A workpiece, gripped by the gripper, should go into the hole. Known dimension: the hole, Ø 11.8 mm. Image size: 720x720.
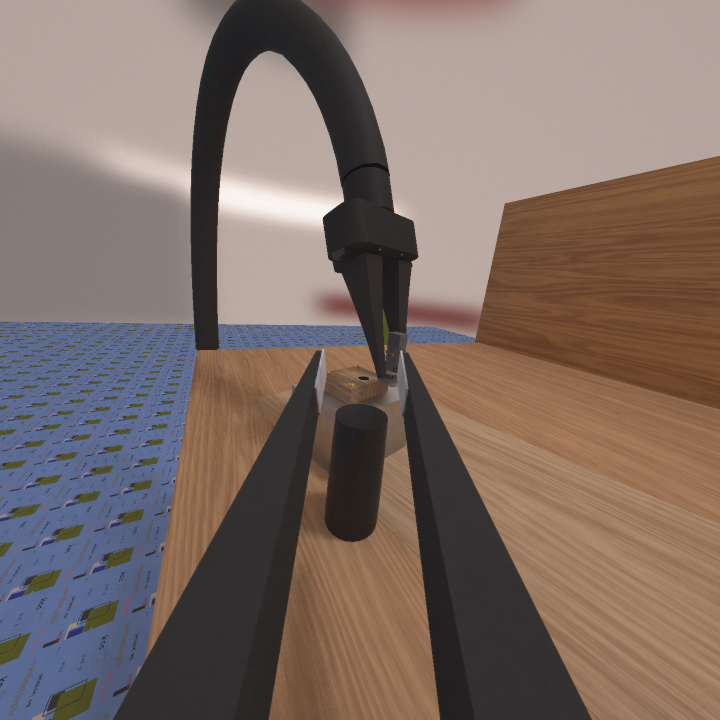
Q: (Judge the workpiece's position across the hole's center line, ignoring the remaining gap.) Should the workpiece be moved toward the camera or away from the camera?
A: away from the camera
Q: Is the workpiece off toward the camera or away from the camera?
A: toward the camera
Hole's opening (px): (363, 378)
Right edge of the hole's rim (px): (369, 378)
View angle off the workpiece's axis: 69.2°
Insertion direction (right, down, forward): [-0.10, 0.96, 0.26]
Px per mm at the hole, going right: 0.9
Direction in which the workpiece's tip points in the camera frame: [-0.10, 0.96, 0.27]
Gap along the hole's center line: 0.9 mm
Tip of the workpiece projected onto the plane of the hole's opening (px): (391, 385)
